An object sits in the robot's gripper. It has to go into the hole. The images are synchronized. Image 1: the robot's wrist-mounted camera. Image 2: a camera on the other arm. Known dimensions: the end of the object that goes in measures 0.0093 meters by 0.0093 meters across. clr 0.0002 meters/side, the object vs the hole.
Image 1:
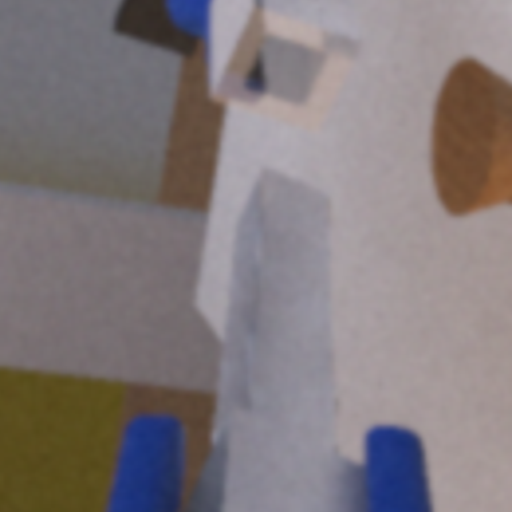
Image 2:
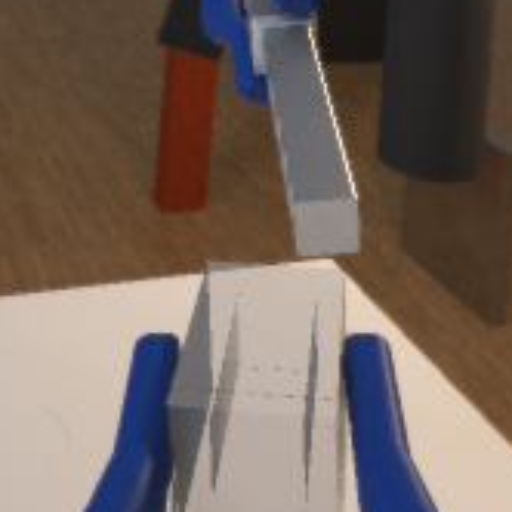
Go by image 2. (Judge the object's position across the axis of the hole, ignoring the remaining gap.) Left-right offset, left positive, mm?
-5.0 mm
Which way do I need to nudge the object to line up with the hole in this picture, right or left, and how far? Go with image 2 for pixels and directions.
Left, 5.0 mm
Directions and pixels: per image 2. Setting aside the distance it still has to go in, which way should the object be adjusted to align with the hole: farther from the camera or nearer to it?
Farther
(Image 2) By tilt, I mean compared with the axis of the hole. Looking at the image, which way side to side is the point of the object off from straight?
Right
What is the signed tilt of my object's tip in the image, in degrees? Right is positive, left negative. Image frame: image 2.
12.6°
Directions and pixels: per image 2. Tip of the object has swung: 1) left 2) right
2
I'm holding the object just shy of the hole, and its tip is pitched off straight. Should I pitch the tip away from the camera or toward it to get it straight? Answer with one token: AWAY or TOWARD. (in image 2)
TOWARD
